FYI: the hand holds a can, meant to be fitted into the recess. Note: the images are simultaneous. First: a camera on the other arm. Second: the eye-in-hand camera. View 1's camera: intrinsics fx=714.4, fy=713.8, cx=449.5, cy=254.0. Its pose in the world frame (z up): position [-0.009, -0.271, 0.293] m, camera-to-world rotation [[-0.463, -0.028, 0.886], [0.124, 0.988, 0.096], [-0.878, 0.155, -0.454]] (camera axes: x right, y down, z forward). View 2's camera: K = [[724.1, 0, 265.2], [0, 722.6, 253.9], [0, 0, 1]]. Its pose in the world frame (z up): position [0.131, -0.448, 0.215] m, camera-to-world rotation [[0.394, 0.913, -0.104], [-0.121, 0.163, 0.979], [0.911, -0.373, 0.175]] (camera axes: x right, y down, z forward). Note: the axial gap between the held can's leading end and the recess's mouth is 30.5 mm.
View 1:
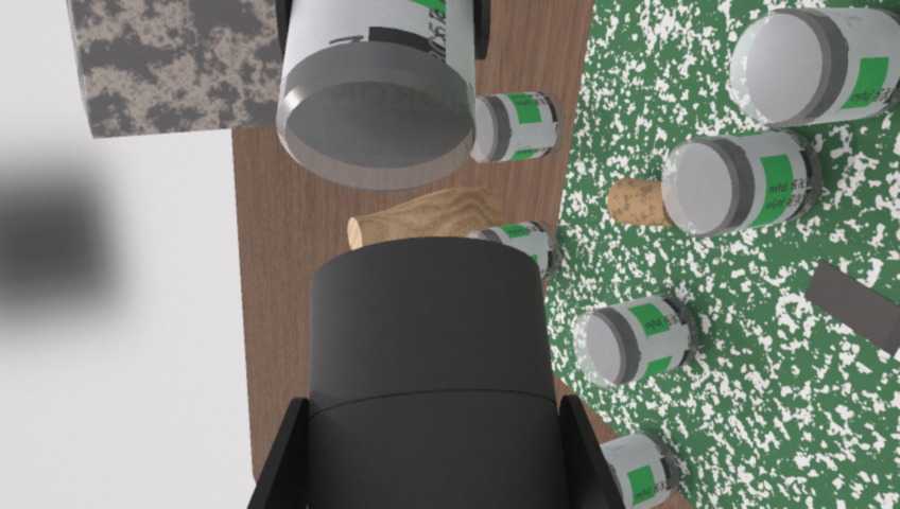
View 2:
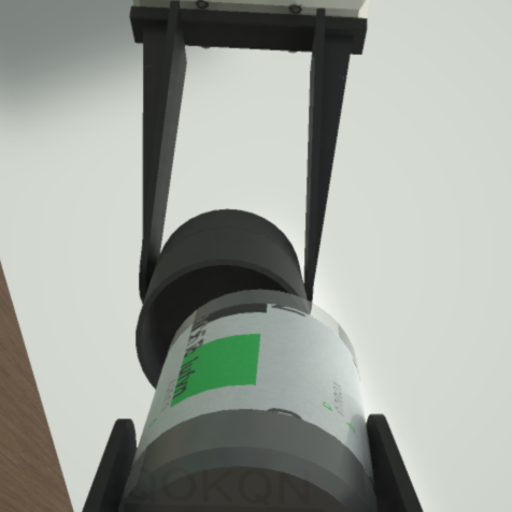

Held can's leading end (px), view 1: x=376, y=142
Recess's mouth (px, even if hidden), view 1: x=426, y=284
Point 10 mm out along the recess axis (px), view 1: x=423, y=242
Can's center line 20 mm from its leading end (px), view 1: x=380, y=73
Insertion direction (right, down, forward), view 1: [0.07, 0.91, -0.40]
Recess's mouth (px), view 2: x=224, y=342
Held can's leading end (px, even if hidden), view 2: x=262, y=370
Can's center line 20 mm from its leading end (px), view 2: x=257, y=424
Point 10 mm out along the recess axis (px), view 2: x=223, y=359
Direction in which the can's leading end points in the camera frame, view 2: [0.04, -0.40, 0.92]
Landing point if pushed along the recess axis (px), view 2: x=259, y=315
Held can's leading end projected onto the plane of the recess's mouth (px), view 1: x=380, y=272
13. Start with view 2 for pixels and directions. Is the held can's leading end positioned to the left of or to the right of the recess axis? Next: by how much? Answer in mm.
9.3 mm right
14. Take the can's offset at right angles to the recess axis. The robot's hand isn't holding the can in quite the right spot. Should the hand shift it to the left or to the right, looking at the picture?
It should shift it to the left.
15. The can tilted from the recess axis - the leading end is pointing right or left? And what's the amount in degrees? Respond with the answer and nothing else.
4 degrees right
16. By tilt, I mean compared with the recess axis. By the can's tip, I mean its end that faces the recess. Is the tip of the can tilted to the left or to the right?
The tip is tilted to the right.
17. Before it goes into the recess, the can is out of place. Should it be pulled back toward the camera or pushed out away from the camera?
Pushed out
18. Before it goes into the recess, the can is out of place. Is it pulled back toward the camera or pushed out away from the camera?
Pulled back
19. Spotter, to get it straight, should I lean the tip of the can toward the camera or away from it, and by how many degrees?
Away from the camera, 4°
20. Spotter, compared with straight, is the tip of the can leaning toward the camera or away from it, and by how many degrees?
Toward the camera, 4°
